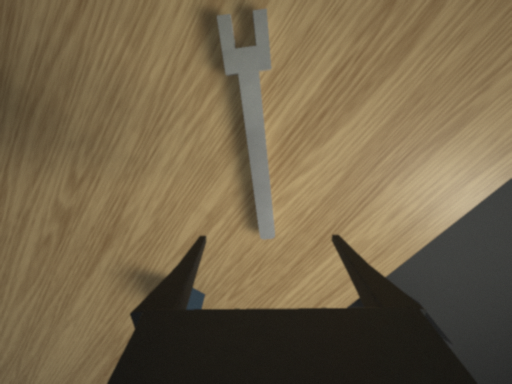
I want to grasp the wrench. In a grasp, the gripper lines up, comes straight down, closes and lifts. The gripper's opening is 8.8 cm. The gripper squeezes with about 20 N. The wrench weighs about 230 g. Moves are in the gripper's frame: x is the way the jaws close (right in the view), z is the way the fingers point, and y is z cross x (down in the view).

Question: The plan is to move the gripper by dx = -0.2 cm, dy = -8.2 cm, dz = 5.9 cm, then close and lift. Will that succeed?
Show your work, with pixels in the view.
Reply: Open fingertips: [209, 108] and [319, 108]
Their height above the table: 0.4 cm
Way in: clear.
The fingers overlap it by 0.5 cm from their tips.
Width at the pads: 1.5 cm
Once gripped, the pads press on it head-on.
Weight: about 230 g
Center of mass: [256, 137], 2.3 cm horizontally from the middle of where it's gripped
The pads can hold that.
Answer: Yes.

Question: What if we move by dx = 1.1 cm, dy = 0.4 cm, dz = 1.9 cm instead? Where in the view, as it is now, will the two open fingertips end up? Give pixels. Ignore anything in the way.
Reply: [225, 227] and [336, 226]

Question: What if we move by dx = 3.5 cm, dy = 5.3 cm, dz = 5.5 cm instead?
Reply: [256, 249] and [340, 248]

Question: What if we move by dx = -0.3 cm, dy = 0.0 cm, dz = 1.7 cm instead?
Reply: [207, 224] and [320, 224]

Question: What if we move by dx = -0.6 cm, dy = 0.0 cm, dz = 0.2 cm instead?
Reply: [198, 236] and [322, 235]

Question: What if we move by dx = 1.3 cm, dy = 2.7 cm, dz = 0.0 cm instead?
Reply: [227, 267] and [344, 266]

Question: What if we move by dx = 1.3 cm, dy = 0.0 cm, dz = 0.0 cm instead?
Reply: [224, 238] and [349, 237]

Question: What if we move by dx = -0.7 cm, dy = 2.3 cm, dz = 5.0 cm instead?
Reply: [211, 227] and [303, 226]
